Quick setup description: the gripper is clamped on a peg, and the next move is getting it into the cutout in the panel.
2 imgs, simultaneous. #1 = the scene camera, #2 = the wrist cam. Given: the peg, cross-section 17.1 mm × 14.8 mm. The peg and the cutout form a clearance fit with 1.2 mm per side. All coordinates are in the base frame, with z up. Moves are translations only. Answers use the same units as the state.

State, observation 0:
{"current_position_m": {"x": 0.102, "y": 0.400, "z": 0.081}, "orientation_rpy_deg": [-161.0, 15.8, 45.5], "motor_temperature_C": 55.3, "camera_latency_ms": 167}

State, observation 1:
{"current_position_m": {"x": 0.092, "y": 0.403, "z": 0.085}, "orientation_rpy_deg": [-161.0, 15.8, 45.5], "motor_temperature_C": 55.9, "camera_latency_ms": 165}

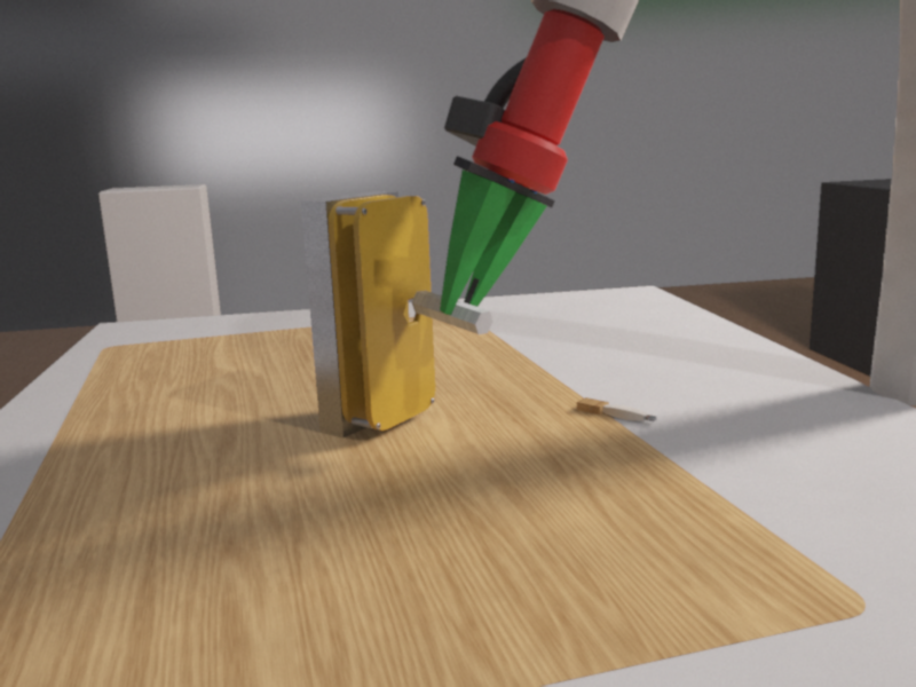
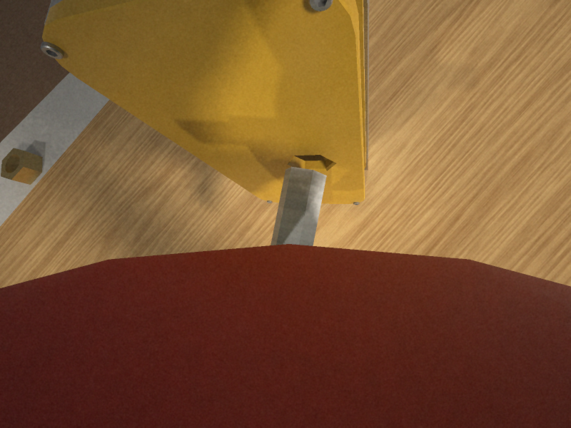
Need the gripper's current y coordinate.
0.403 m
